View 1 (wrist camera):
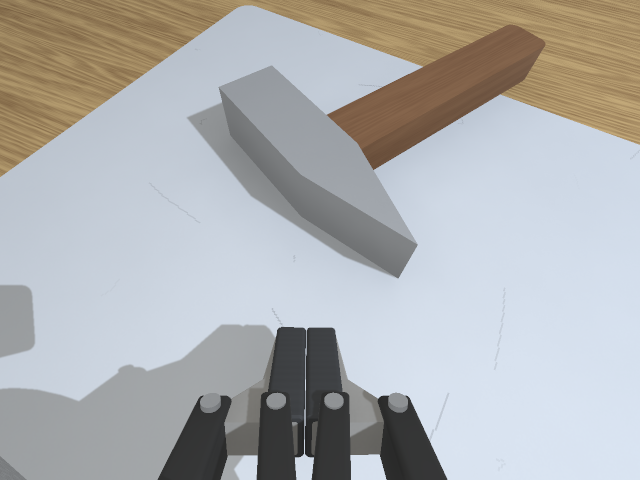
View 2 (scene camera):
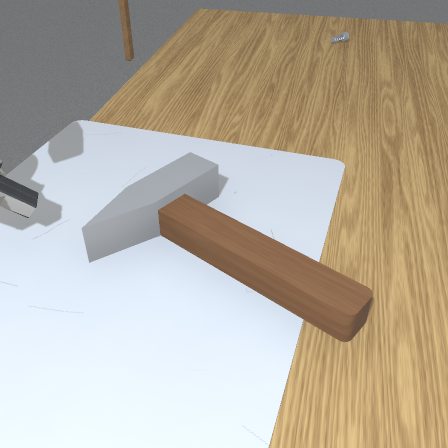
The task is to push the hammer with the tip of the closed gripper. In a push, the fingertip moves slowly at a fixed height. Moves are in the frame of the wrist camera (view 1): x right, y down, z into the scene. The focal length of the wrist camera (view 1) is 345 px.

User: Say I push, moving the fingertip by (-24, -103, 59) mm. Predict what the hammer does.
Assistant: It slides, and turns clockwise by about 10° (seen from above).
